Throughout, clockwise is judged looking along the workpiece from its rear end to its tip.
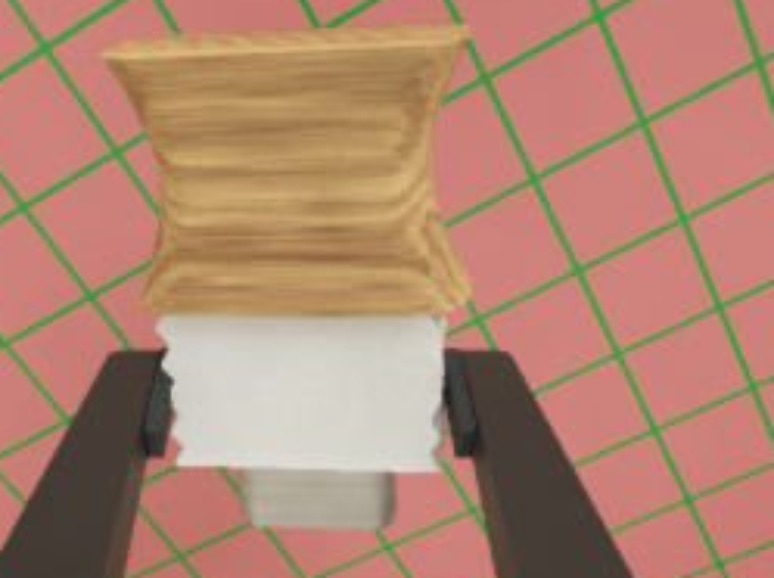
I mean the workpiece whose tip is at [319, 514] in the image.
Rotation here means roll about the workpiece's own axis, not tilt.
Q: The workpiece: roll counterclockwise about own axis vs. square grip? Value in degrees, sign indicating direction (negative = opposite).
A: -9.6
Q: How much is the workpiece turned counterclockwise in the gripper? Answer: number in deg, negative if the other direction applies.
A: -9.6
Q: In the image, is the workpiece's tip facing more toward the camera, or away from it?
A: away
